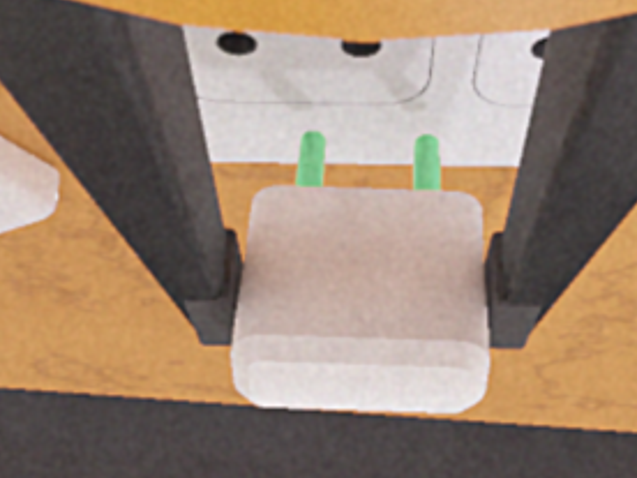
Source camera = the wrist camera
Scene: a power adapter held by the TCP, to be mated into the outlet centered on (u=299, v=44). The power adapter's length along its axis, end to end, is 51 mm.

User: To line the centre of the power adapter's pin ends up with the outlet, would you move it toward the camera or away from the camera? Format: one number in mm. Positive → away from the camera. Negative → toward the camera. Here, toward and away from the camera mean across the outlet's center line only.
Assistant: -19.7

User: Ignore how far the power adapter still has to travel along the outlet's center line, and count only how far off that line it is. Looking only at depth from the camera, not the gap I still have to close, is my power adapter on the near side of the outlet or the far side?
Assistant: It's on the far side.

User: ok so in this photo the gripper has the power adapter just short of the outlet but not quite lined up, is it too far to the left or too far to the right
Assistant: too far to the right

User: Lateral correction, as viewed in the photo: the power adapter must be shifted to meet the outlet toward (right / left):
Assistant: Left

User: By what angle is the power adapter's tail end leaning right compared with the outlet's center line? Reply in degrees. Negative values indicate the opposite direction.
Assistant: -2.0

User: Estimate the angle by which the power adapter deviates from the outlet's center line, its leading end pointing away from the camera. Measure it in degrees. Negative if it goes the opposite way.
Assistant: 17.9

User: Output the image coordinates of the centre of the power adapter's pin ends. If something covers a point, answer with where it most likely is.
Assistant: [370, 140]

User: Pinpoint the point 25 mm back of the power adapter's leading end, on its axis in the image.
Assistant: [365, 248]

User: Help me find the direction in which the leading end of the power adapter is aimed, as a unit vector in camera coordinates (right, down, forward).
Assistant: [0.03, -0.75, 0.66]

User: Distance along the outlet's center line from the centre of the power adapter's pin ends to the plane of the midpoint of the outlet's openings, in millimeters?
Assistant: 4.6 mm

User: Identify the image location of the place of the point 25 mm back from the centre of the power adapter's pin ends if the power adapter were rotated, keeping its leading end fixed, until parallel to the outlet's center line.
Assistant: [368, 276]

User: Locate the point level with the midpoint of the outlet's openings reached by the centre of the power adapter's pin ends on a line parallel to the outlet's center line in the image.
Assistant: [370, 116]

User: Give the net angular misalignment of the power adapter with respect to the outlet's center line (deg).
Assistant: 18.0°
